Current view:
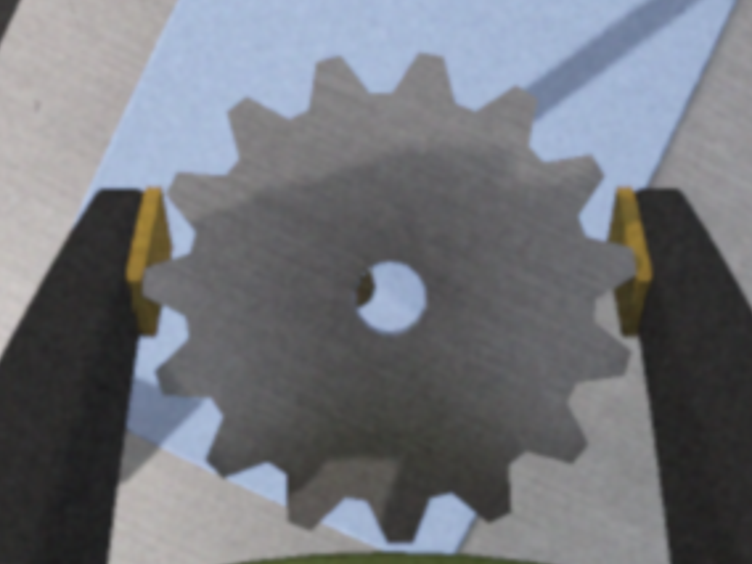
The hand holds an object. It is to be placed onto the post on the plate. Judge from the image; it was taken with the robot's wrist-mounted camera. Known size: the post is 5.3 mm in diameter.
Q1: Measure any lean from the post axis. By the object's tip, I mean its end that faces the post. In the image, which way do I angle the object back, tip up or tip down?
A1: Tip up
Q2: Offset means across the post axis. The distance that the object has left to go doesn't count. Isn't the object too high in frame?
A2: Yes
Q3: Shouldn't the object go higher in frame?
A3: No
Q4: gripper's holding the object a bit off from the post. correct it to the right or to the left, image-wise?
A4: to the left
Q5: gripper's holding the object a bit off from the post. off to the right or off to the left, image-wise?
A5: to the right
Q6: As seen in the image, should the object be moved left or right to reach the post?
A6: Left
